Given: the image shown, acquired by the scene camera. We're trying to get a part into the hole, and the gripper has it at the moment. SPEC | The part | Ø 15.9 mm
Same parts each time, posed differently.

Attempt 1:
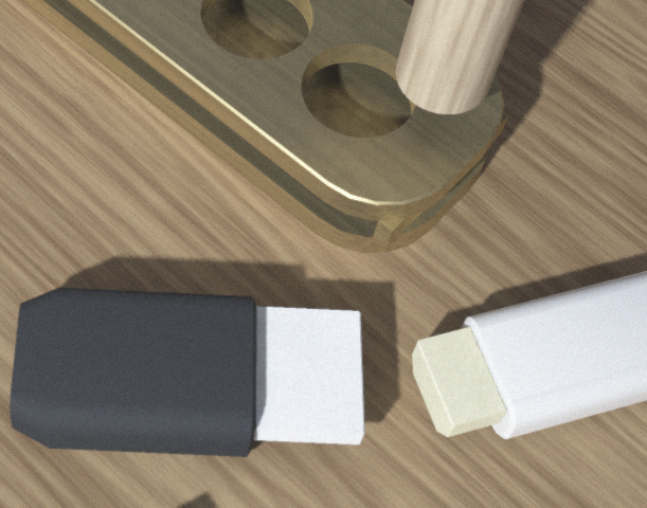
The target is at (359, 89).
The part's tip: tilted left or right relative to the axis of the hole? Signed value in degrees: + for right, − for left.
0
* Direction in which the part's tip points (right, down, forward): [-0.04, 0.49, 0.87]

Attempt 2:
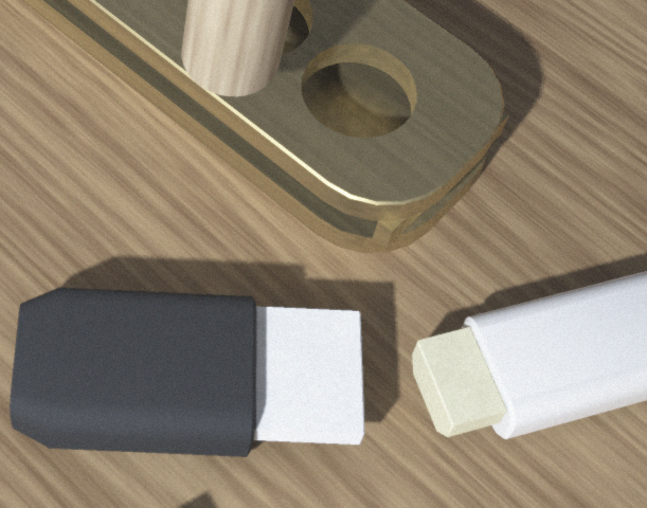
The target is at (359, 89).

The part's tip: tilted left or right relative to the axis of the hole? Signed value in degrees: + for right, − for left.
-3
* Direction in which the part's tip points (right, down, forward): [-0.08, 0.47, 0.88]

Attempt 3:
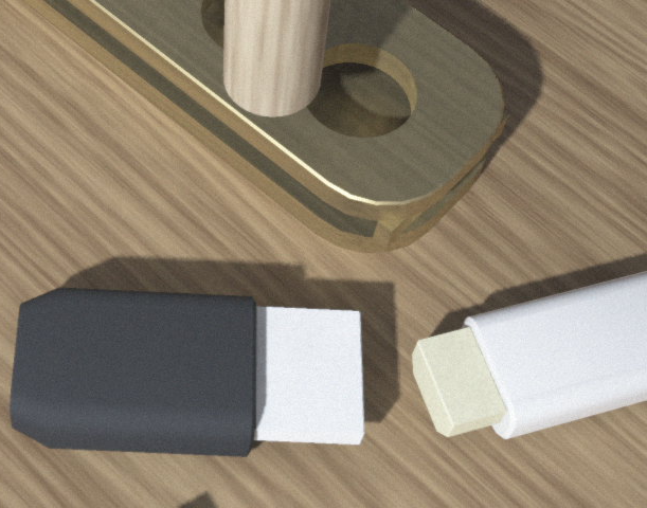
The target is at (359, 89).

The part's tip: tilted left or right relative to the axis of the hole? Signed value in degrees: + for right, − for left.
+3
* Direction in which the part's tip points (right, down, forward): [0.01, 0.50, 0.86]
